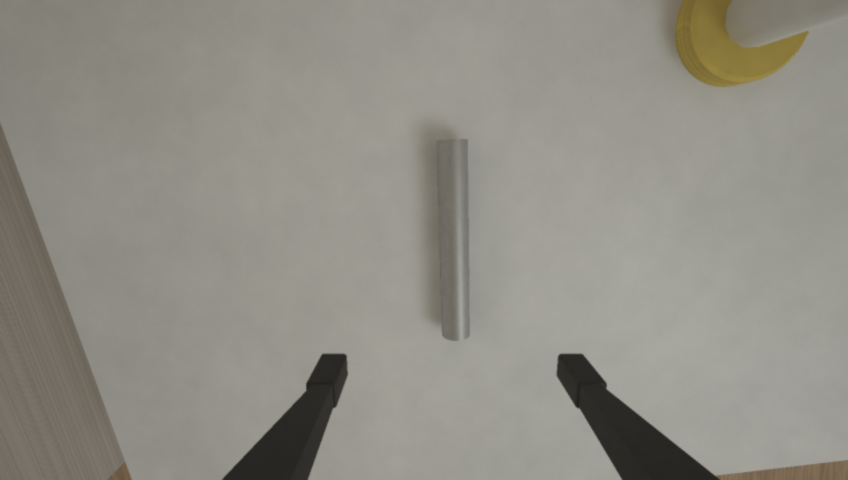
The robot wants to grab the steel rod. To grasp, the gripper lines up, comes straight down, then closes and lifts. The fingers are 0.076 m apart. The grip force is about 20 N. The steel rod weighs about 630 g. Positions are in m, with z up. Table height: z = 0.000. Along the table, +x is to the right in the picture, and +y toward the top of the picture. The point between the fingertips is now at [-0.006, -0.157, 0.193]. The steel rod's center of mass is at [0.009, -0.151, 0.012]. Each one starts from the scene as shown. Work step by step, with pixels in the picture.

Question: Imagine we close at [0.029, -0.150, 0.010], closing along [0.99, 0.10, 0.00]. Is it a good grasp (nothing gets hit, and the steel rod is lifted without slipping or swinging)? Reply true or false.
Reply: Open fingertips: [432, 244] and [522, 235]
Their height above the table: 0.010 m
Way in: clear.
The fingers overlap it by 0.014 m from their tips.
Width at the pads: 0.024 m
Once gripped, the pads press on it head-on.
Weight: about 630 g
Center of mass: [454, 242], 0.001 m horizontally from the middle of where it's gripped
The pads can hold that.
Answer: true

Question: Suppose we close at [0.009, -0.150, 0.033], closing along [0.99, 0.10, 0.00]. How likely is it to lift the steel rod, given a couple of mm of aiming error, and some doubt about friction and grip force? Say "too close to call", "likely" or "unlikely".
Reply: Open fingertips: [408, 251] and [504, 241]
Their height above the table: 0.033 m
Way in: clear.
Between the pads: nothing. They close 0.008 m short of it.
Answer: unlikely

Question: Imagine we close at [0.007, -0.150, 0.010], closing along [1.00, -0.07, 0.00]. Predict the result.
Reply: Open fingertips: [406, 236] and [495, 243]
Their height above the table: 0.010 m
Way in: clear.
The fingers overlap it by 0.015 m from their tips.
Width at the pads: 0.025 m
Once gripped, the pads press on it about 5° from head-on.
Weight: about 630 g
Center of mass: [454, 242], 0.002 m horizontally from the middle of where it's gripped
The pads can hold that.
Answer: It's held firmly, and lifts cleanly.
